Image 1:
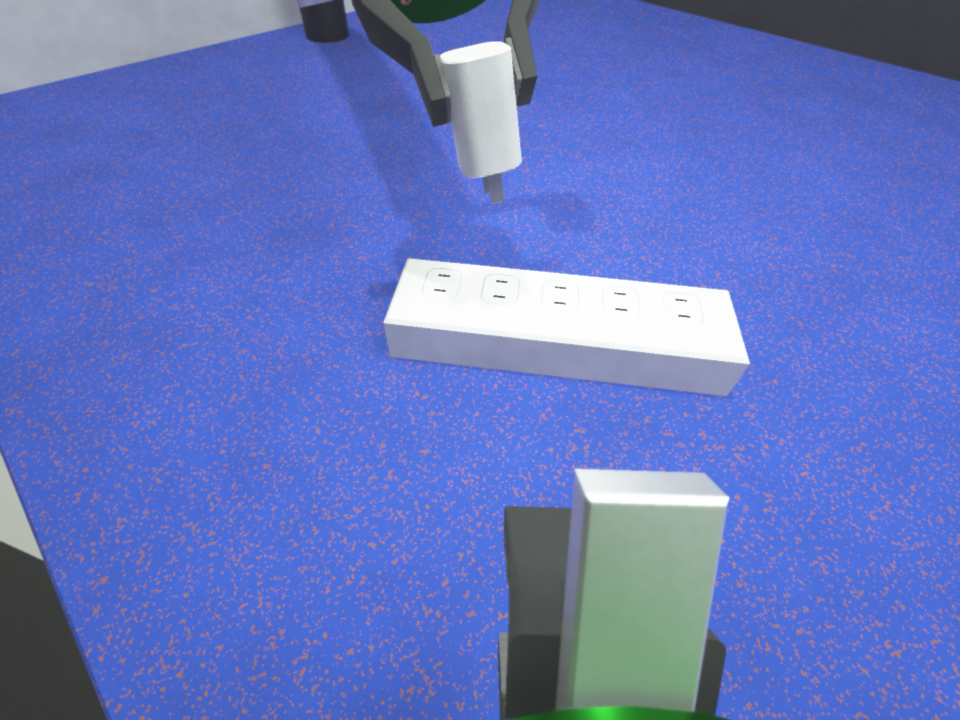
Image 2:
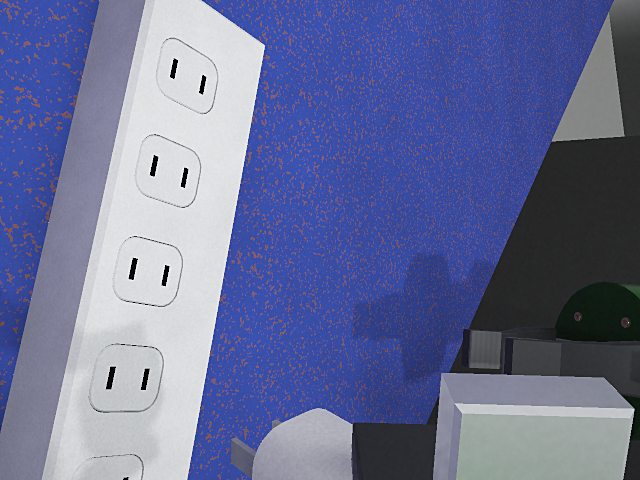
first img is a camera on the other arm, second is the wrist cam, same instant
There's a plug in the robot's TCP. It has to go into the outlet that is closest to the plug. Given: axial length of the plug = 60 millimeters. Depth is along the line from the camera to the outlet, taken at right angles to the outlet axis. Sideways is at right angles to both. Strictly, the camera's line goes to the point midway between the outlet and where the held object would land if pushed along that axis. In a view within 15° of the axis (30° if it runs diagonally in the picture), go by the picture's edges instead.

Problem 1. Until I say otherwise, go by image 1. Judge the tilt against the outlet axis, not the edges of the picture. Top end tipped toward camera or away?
away

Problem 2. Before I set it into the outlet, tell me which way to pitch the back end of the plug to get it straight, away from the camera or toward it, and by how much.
Toward the camera by 7°

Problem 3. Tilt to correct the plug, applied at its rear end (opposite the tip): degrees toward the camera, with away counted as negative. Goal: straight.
7°

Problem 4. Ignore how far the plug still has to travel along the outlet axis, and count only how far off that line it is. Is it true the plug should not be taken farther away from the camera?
Yes

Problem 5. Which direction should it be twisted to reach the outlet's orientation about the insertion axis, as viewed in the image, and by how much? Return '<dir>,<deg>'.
clockwise,21

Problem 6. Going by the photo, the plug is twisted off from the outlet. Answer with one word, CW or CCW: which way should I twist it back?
CW

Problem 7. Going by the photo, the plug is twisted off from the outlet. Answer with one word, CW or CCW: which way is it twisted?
CCW

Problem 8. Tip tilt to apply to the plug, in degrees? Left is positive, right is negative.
+10°

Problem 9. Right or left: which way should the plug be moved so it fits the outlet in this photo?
right

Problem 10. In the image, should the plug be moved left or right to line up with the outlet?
Right
